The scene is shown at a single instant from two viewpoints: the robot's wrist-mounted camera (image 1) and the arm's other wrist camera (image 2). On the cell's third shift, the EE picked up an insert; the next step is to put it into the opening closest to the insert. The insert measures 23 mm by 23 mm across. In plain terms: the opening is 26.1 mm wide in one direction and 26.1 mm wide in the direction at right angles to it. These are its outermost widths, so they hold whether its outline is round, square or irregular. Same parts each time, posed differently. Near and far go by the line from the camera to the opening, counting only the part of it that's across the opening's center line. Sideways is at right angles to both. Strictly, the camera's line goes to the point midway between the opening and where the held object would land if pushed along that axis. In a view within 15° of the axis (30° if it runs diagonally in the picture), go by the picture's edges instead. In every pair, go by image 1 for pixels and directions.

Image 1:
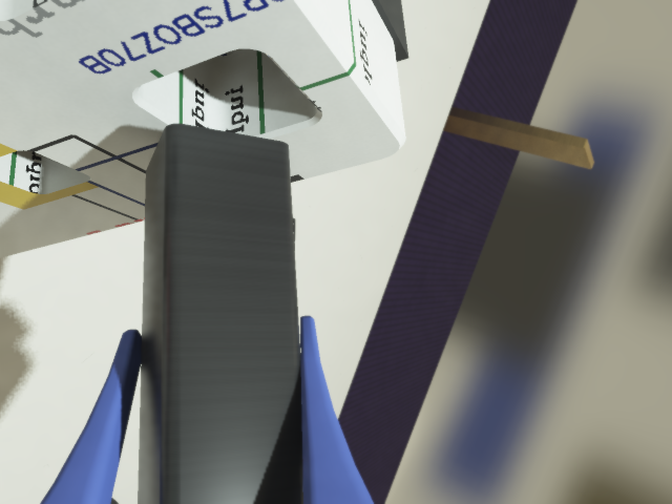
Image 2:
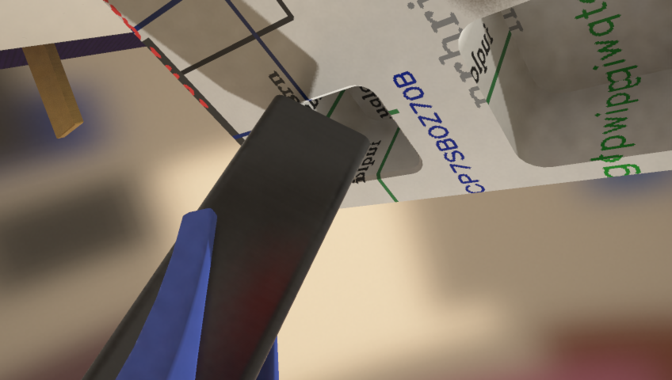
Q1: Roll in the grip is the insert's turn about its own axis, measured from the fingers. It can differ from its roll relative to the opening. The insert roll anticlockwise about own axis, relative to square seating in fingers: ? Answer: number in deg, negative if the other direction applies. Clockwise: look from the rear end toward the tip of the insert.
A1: -30
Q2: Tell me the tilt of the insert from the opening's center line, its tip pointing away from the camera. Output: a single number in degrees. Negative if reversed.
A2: 0
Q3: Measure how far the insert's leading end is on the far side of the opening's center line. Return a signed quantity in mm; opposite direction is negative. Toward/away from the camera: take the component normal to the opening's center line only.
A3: 7
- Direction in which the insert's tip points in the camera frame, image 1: [-0.07, -0.96, 0.28]

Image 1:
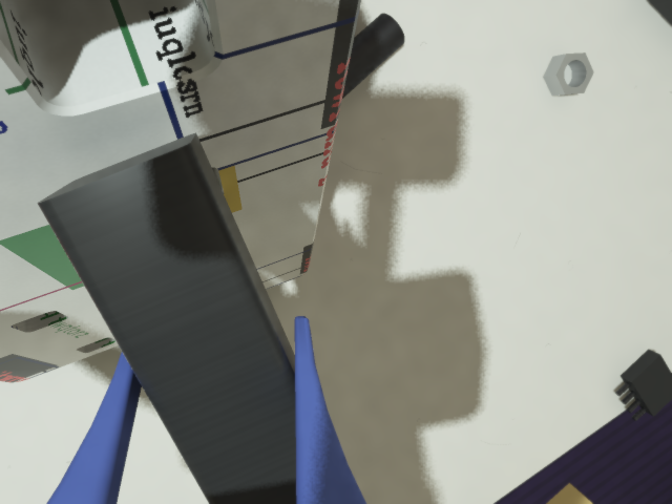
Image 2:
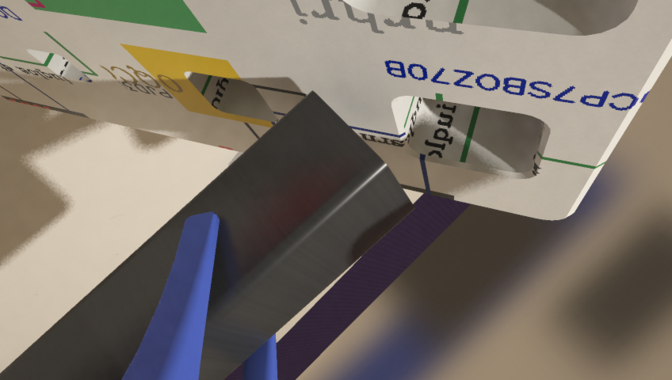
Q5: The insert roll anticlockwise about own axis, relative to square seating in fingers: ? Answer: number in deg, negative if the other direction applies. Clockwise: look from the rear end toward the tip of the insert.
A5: -11
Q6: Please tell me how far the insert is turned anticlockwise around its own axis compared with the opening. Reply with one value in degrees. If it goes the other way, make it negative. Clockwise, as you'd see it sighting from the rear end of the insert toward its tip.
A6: 7
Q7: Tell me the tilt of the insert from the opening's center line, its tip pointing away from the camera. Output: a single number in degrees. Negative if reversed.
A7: -33
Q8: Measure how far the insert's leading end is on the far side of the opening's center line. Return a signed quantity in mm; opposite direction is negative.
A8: 18
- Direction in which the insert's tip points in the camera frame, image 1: [-0.34, -0.88, -0.33]

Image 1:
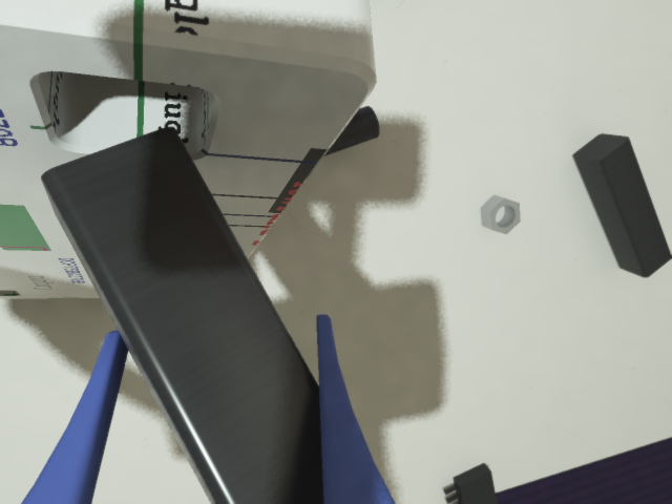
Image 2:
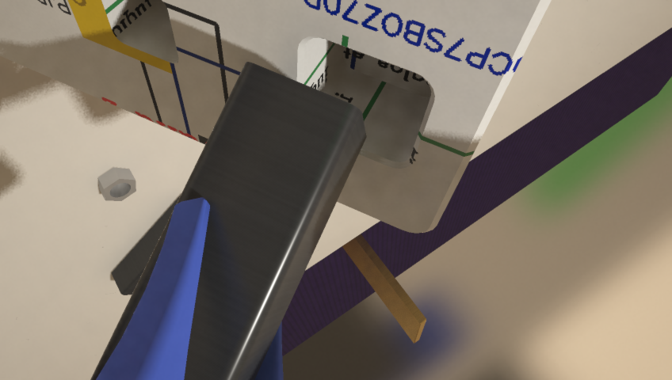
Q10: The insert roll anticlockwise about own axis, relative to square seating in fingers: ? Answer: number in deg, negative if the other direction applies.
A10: -24
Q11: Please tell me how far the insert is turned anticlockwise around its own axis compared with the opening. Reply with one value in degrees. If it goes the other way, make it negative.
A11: -1
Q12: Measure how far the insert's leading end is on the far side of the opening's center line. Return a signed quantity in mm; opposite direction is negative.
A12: 8
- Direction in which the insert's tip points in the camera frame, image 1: [-0.49, -0.87, 0.05]
